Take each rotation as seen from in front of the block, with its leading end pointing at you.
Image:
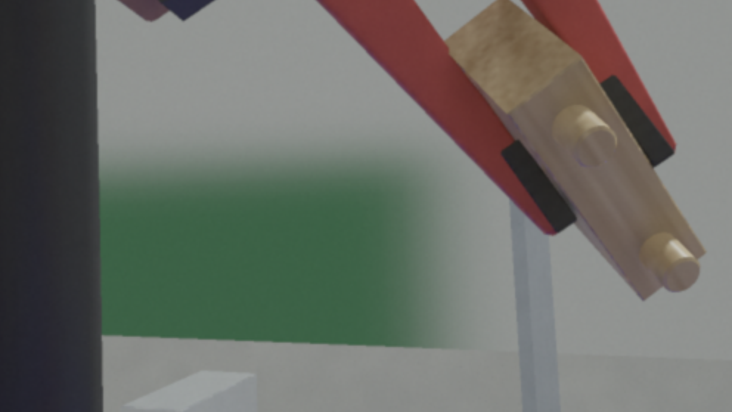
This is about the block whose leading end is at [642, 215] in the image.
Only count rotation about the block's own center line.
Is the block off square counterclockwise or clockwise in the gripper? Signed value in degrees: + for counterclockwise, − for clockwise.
5

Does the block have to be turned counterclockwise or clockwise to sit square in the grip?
Clockwise
